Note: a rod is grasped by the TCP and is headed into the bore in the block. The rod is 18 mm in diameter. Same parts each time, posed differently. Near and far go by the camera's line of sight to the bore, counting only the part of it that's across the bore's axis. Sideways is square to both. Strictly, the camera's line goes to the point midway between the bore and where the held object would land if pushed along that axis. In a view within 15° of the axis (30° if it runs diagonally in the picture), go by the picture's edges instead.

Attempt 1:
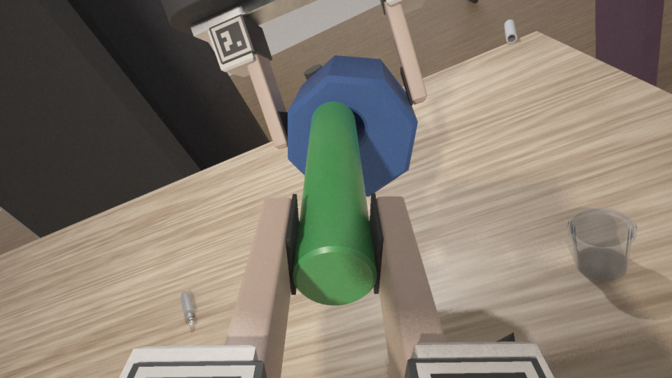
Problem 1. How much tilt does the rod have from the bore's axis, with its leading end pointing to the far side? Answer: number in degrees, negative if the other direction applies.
-2
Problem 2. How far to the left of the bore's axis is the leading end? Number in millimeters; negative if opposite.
4.8
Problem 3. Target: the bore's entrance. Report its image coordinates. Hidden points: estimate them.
[343, 130]
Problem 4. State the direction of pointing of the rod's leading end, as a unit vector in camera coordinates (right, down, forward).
[-0.01, -0.55, 0.84]

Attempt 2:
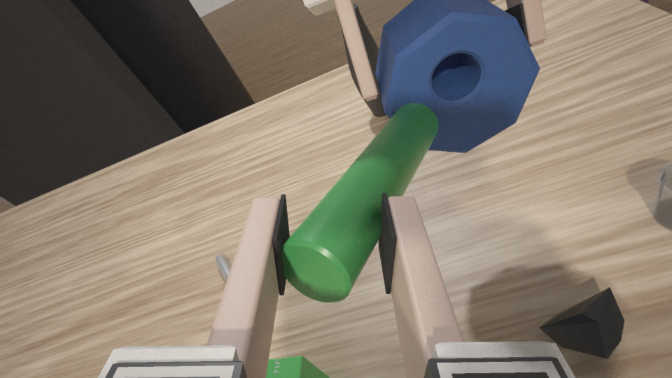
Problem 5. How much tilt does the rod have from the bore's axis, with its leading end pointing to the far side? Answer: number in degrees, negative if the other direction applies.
18
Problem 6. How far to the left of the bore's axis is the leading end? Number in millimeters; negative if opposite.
20.8
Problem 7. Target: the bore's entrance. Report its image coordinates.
[456, 79]
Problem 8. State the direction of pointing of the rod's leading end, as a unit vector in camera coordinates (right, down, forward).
[0.43, -0.52, 0.74]

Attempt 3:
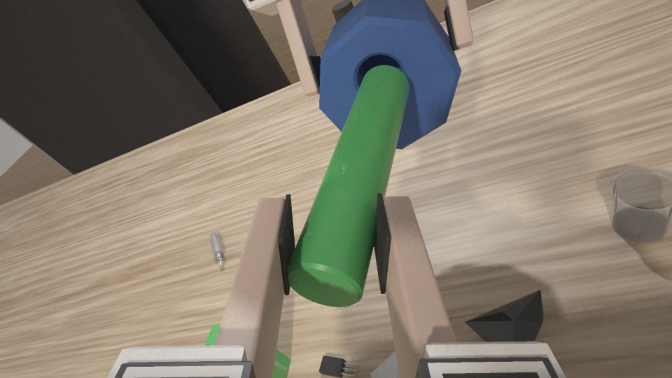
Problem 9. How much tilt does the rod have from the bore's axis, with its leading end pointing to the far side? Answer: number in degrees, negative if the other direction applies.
-7
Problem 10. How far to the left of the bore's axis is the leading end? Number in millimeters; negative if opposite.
-2.5
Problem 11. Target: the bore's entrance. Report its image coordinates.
[379, 79]
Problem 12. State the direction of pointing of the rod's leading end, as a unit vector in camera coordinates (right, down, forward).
[0.25, -0.71, 0.65]

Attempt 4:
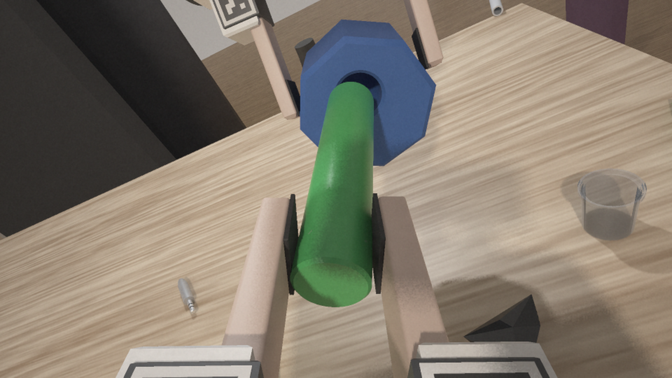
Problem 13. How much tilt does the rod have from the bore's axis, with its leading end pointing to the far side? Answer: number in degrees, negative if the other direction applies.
-6
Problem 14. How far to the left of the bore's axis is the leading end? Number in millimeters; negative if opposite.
3.8
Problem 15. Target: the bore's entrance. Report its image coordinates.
[359, 96]
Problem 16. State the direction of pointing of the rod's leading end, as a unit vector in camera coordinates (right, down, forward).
[0.08, -0.65, 0.76]

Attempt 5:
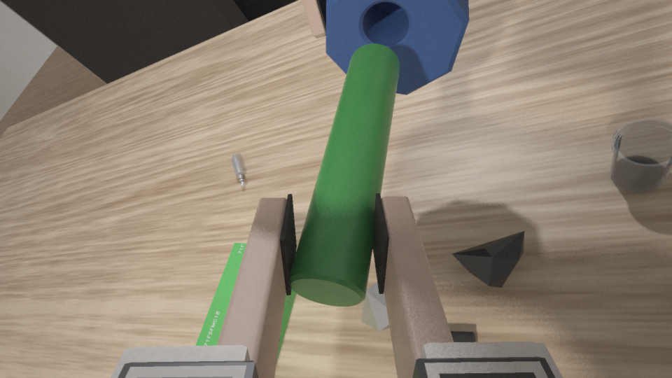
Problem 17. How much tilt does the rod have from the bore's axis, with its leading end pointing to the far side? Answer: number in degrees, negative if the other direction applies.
0
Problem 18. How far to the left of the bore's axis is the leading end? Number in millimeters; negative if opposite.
0.8
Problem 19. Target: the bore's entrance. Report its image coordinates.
[385, 27]
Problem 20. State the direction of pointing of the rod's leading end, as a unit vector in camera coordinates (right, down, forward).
[0.19, -0.80, 0.57]

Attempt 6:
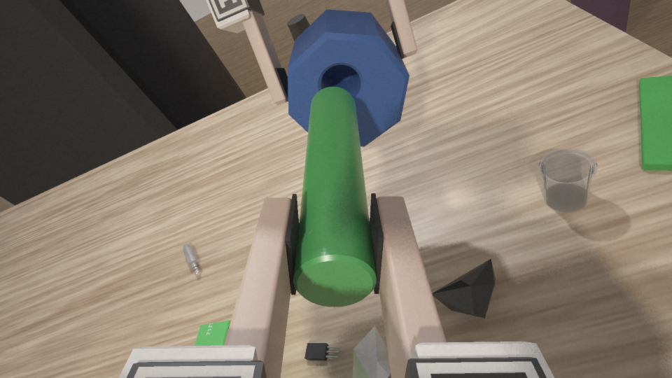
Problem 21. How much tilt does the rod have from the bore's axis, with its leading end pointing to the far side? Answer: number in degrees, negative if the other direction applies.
0
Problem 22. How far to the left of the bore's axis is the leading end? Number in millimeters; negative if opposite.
3.6
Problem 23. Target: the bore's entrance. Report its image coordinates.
[340, 85]
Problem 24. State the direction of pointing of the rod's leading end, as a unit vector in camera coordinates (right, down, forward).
[-0.01, -0.63, 0.78]

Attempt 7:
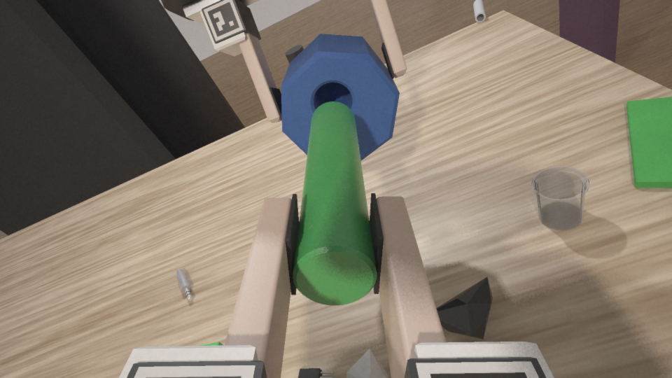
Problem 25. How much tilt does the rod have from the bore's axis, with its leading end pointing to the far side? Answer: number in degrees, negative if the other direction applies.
0
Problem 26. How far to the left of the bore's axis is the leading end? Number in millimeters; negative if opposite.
0.0
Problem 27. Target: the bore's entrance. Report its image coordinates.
[333, 102]
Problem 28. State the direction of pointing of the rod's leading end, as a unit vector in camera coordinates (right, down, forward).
[-0.01, -0.55, 0.84]

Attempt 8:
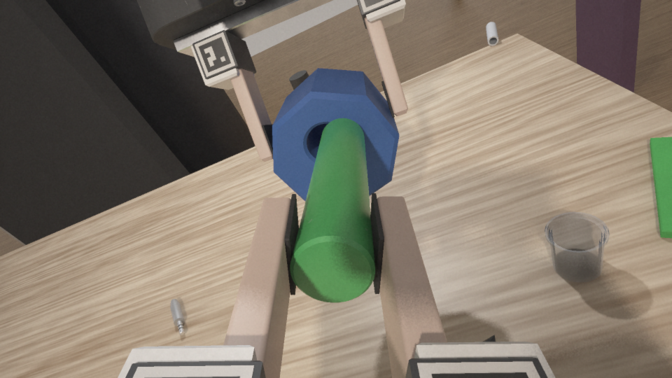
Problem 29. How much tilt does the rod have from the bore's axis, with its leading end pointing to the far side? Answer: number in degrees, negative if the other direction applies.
4
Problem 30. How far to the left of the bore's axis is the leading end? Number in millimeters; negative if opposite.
-6.5
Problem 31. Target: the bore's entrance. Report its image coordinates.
[327, 144]
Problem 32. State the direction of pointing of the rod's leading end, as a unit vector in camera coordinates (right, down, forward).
[0.04, -0.46, 0.89]
